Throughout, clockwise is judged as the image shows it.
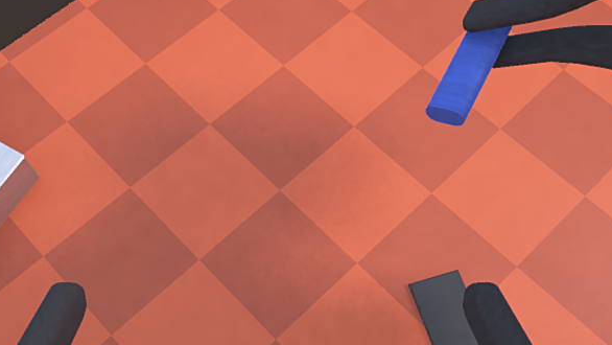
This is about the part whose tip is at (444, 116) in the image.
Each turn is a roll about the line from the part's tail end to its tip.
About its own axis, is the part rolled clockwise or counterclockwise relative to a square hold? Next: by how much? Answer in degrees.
clockwise, 23.6°
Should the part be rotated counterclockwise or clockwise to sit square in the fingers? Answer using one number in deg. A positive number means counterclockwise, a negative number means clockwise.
23.6
